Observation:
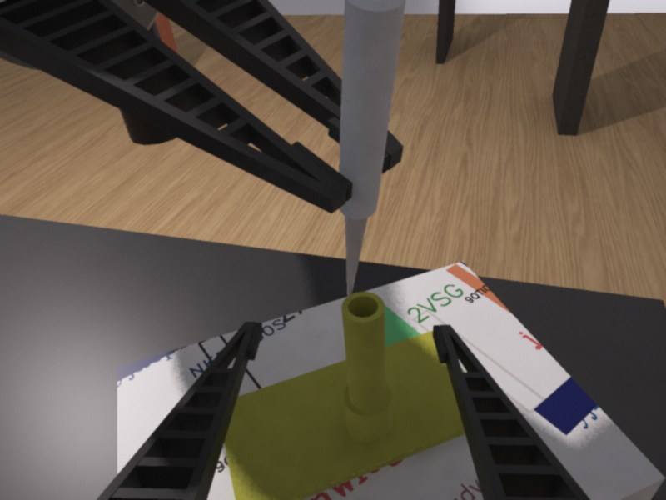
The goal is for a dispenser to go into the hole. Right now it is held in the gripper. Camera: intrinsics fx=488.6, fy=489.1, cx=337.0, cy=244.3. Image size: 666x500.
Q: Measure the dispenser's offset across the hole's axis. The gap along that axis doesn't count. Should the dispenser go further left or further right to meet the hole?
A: right
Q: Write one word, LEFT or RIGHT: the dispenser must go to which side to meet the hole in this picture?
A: RIGHT
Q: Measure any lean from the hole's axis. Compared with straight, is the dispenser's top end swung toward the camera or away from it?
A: The top end is swung toward the camera.
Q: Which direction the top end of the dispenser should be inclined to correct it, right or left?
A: It should be inclined to the left.
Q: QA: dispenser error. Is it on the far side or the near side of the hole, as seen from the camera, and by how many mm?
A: Far side, 3.6 mm
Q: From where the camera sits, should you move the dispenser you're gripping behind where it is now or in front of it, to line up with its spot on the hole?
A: In front
